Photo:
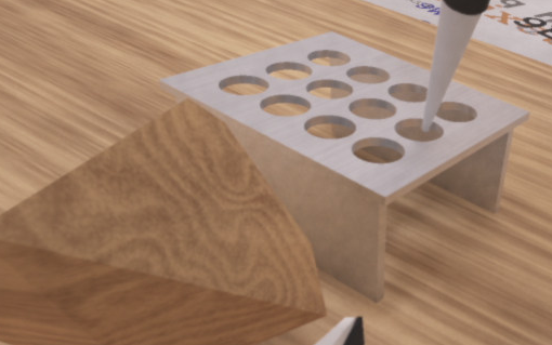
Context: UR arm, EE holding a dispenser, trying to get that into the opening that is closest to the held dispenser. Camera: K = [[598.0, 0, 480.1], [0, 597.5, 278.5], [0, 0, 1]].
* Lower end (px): (424, 129)
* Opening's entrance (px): (419, 129)
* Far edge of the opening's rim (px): (420, 118)
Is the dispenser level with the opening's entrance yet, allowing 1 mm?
Yes
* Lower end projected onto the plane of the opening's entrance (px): (424, 131)
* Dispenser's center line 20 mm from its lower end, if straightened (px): (430, 59)
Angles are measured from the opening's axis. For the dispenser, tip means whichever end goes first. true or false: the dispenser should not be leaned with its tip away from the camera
true
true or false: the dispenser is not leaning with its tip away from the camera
false
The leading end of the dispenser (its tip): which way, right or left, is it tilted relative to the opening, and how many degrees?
Left, 10°
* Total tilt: 15°
